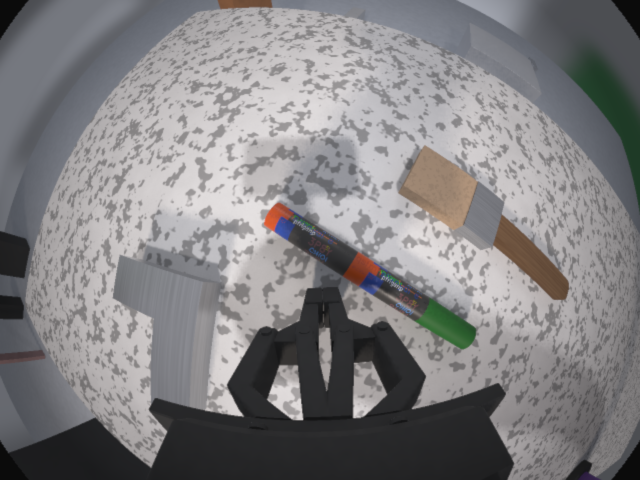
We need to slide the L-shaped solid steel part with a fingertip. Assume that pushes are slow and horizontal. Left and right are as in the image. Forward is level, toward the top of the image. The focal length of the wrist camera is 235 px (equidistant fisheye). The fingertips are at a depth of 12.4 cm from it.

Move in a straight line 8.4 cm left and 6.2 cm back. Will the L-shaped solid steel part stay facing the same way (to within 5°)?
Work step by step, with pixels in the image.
The push goes from (322, 300) to (190, 387).
In the image, it goes mostly left.
The center of mass is at (169, 328). Projected to the push's height, it's at (174, 327).
The push's line passes below the center of mass.
Pushing left, below the center of mass, turns it clockwise.
Answer: No.

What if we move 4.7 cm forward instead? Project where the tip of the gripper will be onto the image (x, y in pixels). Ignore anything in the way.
(322, 216)
